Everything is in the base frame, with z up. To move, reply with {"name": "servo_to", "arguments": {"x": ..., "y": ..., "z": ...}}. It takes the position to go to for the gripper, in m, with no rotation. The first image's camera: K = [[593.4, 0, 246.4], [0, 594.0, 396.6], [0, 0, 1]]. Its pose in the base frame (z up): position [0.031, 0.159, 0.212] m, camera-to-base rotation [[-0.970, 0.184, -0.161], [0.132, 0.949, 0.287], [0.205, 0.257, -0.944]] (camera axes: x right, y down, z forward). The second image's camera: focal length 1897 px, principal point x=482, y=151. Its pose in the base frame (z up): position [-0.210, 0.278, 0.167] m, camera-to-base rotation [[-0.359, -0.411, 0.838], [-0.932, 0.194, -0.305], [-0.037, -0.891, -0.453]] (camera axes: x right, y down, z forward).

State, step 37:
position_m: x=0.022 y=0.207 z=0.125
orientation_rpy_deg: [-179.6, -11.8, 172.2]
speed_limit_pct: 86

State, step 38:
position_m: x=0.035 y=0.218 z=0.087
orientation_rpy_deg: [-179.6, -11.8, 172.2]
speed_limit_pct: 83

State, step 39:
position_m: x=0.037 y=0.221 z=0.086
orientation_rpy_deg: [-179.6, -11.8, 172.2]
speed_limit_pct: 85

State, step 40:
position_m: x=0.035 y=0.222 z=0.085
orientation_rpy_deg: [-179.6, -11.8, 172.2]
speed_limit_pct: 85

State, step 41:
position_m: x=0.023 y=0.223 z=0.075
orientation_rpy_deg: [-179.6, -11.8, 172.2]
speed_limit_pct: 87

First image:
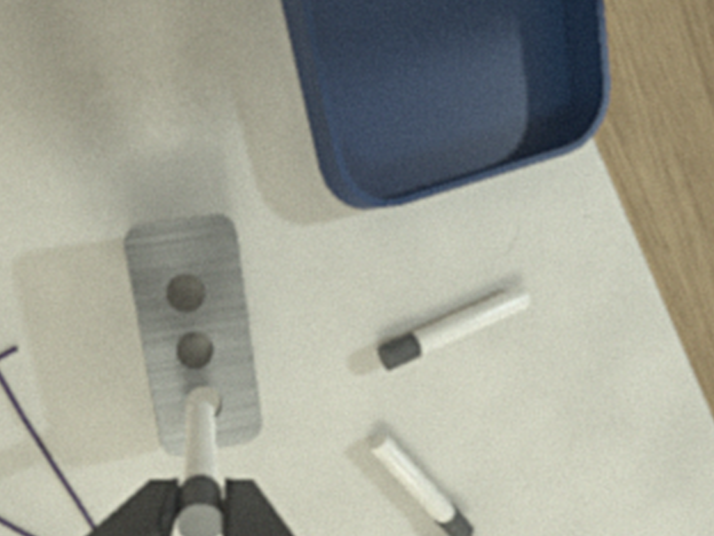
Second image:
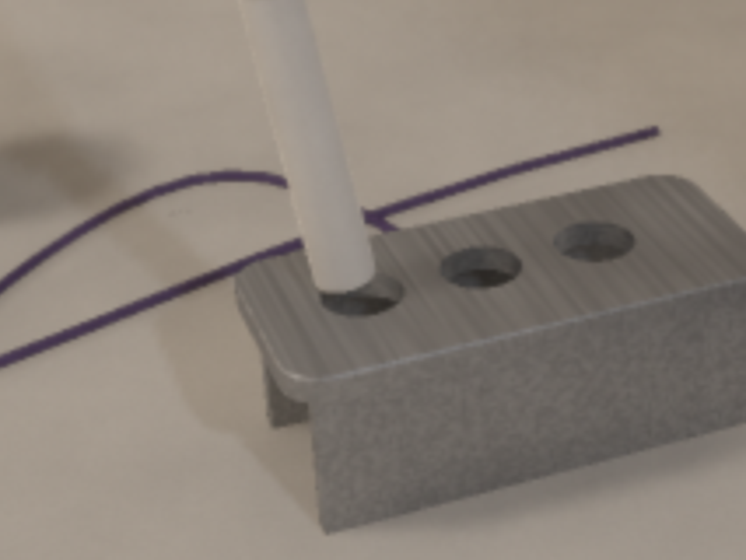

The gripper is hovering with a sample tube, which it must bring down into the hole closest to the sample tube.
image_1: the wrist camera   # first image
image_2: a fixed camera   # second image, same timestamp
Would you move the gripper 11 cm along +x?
{"name": "servo_to", "arguments": {"x": 0.133, "y": 0.223, "z": 0.075}}
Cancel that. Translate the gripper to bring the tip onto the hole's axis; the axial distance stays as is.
{"name": "servo_to", "arguments": {"x": 0.021, "y": 0.221, "z": 0.075}}
